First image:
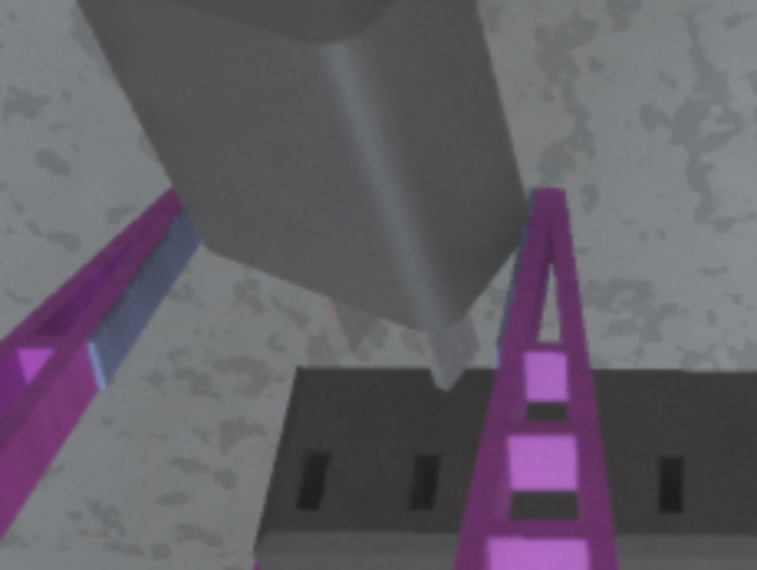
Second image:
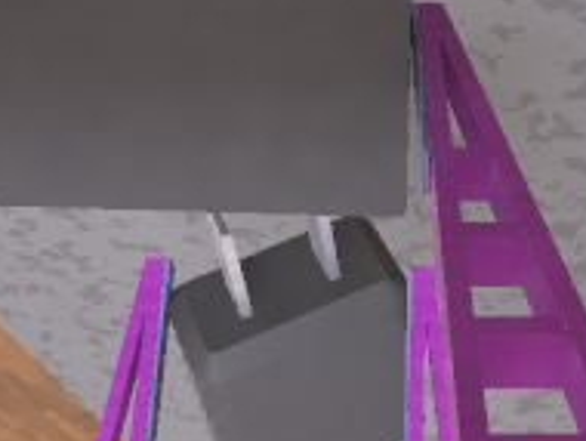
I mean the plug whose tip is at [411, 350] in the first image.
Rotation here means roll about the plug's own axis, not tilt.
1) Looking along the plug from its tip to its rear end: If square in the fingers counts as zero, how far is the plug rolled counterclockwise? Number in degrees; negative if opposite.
27

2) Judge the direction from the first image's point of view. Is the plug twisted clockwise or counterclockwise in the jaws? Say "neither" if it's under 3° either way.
Clockwise

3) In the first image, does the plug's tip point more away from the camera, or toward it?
Away

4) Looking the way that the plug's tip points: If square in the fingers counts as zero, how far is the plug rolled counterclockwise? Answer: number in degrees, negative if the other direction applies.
-27

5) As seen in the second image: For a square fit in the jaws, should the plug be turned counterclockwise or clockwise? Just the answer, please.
Clockwise
